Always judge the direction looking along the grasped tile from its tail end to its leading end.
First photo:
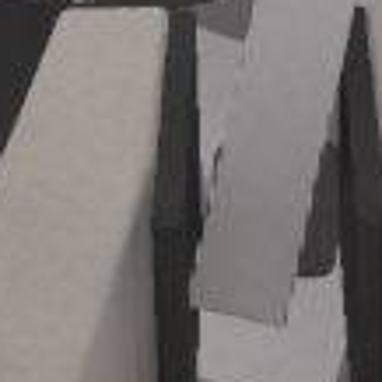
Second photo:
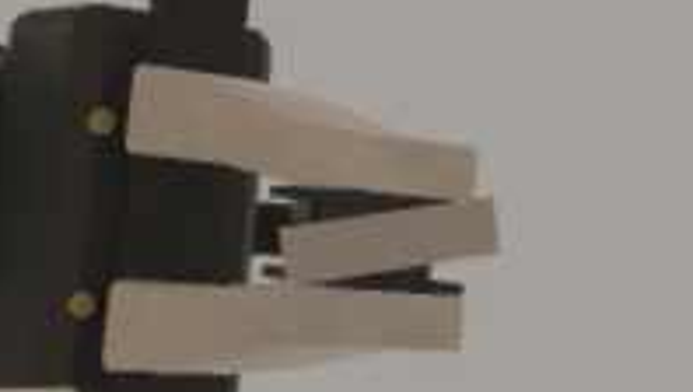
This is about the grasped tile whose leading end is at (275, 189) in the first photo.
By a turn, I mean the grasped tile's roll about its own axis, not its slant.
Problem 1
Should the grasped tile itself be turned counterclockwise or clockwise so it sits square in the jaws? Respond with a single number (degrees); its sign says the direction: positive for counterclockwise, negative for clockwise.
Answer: 14
